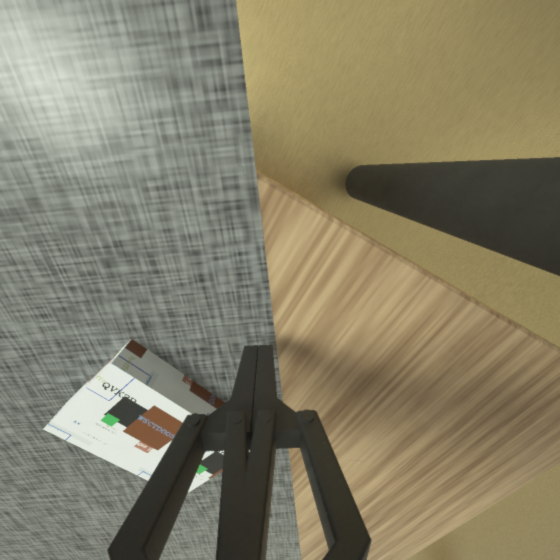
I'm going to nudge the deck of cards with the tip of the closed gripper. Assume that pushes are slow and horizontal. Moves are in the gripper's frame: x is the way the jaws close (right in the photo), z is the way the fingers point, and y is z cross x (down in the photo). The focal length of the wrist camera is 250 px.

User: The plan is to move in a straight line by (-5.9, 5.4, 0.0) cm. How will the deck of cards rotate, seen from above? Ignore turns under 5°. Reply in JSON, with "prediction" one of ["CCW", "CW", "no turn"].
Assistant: {"prediction": "no turn"}
